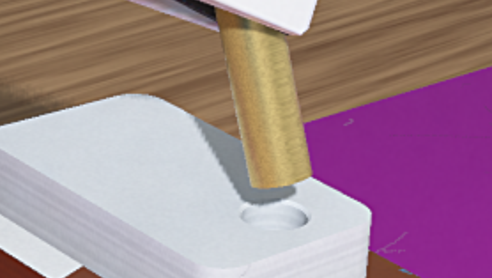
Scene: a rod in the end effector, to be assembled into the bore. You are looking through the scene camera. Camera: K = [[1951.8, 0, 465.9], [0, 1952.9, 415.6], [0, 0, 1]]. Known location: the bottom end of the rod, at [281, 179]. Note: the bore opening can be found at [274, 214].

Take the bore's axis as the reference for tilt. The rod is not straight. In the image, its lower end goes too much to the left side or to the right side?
right
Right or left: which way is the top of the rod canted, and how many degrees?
Left, 14.4 degrees
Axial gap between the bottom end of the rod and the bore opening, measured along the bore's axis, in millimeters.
8.8 mm
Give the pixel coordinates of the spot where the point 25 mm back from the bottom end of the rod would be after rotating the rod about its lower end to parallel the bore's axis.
[290, 38]
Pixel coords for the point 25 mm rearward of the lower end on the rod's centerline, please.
[252, 32]
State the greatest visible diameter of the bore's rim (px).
66 px
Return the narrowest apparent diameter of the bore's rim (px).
29 px
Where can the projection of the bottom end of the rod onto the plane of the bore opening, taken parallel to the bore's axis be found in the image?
[278, 226]
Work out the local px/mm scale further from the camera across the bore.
2.5
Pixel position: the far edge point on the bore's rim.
[275, 199]
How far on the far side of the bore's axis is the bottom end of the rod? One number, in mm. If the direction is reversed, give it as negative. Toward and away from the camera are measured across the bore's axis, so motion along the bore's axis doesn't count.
-4.6
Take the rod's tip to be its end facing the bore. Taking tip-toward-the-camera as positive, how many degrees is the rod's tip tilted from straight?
11.3 degrees
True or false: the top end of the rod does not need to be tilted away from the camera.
True
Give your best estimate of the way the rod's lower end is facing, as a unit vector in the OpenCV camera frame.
[0.16, 0.92, 0.36]
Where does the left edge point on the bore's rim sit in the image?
[241, 211]
